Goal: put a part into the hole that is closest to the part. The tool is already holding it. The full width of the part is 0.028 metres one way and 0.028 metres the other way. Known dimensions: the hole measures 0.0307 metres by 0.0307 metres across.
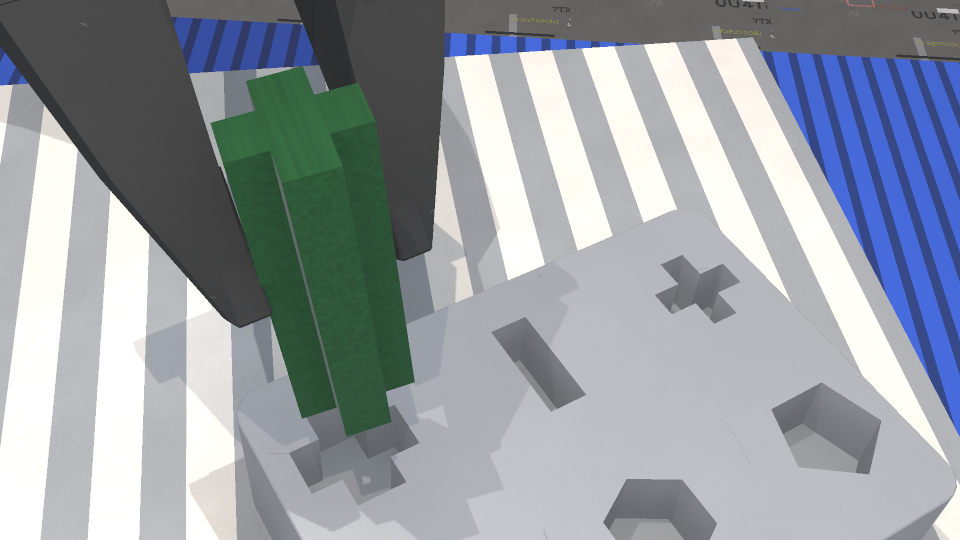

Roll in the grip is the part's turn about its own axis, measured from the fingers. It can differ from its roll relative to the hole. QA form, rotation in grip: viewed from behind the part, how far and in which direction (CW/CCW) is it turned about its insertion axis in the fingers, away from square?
11° CW

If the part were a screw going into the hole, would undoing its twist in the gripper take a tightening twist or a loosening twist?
It would take a loosening twist of 11 degrees.

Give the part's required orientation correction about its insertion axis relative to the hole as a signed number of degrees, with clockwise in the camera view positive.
-11°

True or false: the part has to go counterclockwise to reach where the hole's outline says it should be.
True.

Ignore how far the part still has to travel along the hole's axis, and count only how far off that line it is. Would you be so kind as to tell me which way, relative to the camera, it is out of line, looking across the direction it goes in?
Away from the camera

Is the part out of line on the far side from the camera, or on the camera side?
On the far side from the camera, 0.9 mm.

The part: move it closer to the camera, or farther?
Closer

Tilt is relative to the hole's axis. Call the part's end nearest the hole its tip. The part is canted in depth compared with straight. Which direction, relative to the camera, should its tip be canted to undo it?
Toward the camera

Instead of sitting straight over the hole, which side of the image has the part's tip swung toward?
Right
